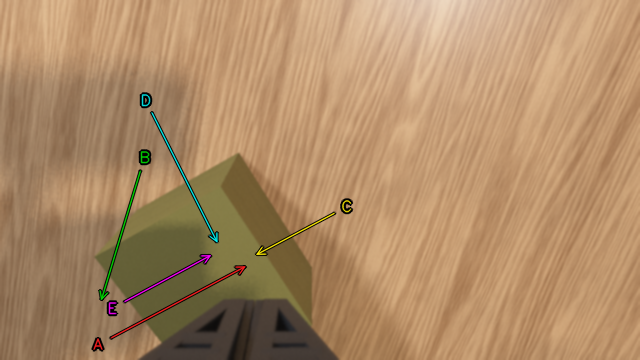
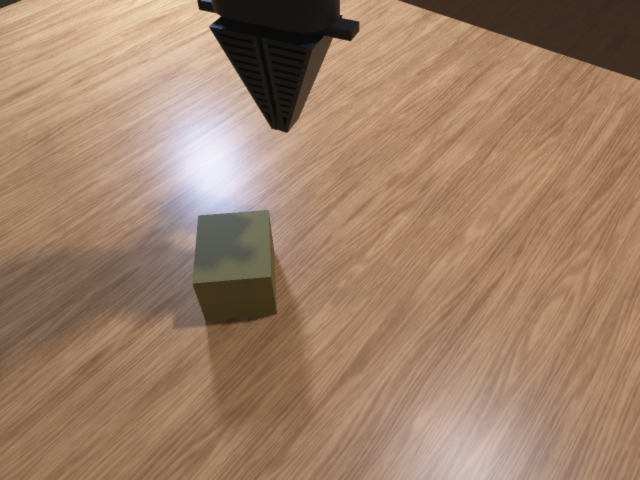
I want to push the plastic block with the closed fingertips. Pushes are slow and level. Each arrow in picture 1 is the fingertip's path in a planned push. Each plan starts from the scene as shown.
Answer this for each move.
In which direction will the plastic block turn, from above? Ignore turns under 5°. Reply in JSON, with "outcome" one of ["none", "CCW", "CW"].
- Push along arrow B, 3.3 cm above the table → {"outcome": "CCW"}
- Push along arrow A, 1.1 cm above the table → {"outcome": "CCW"}
